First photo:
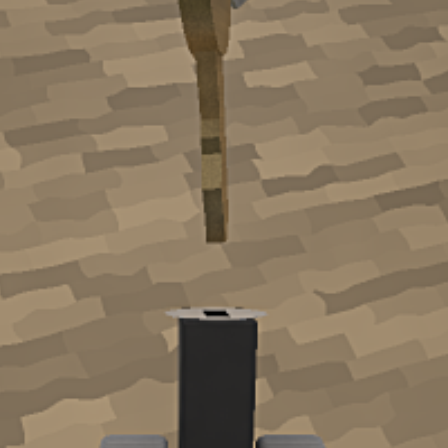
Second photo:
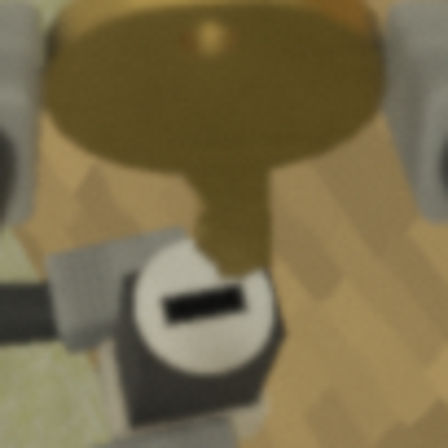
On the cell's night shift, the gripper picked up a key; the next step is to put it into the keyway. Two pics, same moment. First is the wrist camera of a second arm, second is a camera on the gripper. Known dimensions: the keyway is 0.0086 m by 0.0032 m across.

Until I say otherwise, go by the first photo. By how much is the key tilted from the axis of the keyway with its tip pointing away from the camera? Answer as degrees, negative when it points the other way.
8
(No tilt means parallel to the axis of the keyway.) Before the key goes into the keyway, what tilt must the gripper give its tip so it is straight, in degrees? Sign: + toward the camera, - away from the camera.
+8°
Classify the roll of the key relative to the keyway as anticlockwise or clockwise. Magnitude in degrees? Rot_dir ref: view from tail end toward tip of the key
clockwise, 11°
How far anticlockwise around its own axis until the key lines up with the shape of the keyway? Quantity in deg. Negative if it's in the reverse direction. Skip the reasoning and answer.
11
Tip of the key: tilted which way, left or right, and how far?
4° to the right
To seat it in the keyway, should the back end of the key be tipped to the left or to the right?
right
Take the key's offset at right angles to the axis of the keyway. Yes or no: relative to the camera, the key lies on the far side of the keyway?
Yes
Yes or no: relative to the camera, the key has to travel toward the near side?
Yes
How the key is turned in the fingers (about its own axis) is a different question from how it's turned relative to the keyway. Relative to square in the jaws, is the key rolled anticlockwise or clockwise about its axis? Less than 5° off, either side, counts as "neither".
neither
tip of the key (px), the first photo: [216, 241]
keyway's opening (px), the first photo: [215, 313]
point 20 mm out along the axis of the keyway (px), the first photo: [219, 155]
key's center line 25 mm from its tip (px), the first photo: [207, 30]
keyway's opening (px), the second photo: [204, 304]
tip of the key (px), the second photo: [231, 267]
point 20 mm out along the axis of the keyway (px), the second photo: [225, 225]
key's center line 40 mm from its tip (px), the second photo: [209, 39]
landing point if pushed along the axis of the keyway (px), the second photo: [221, 302]
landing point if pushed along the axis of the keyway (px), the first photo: [215, 312]
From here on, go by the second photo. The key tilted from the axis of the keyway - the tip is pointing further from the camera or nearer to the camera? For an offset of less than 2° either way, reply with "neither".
neither
